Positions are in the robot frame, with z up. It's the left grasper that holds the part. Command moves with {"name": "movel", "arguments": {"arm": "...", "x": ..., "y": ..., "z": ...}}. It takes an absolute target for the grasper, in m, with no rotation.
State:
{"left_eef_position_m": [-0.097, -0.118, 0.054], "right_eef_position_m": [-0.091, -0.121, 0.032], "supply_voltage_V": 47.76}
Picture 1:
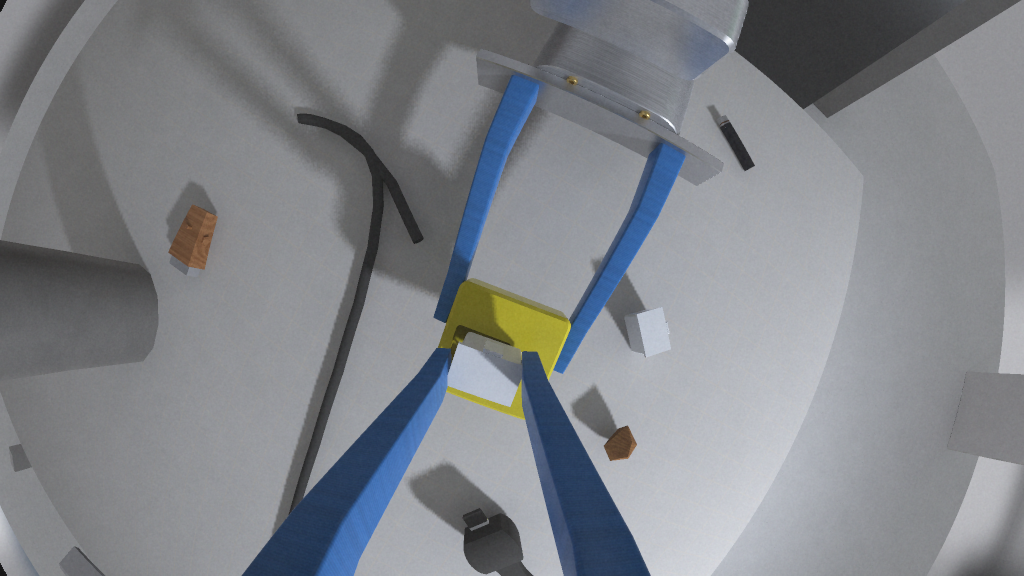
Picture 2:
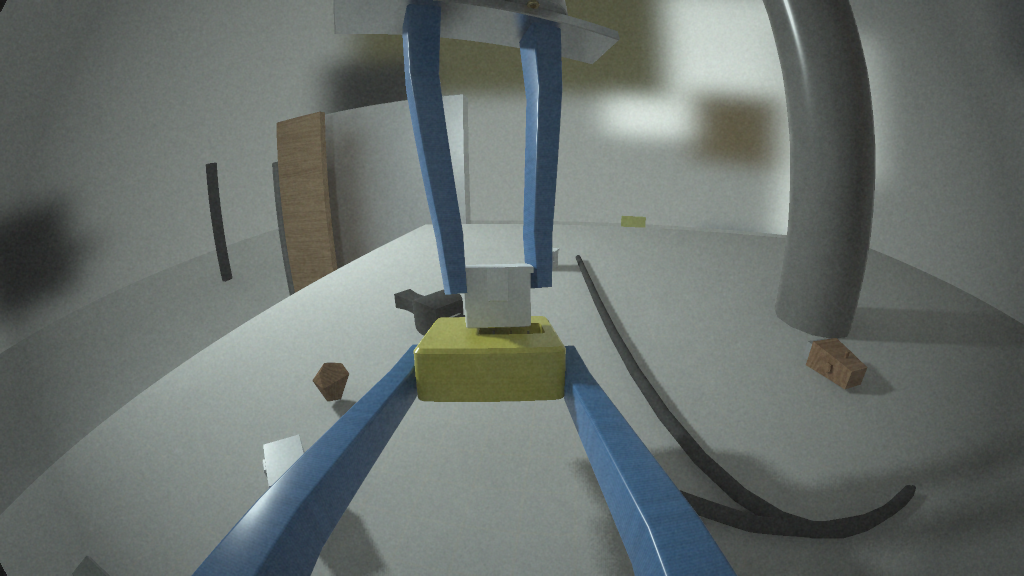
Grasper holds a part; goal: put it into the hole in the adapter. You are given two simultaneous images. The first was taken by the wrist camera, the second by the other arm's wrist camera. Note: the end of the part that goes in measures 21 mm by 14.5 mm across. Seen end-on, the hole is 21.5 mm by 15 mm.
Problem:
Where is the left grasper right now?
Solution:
[-0.097, -0.118, 0.054]
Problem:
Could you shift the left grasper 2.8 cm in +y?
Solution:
{"name": "movel", "arguments": {"arm": "left", "x": -0.097, "y": -0.090, "z": 0.054}}
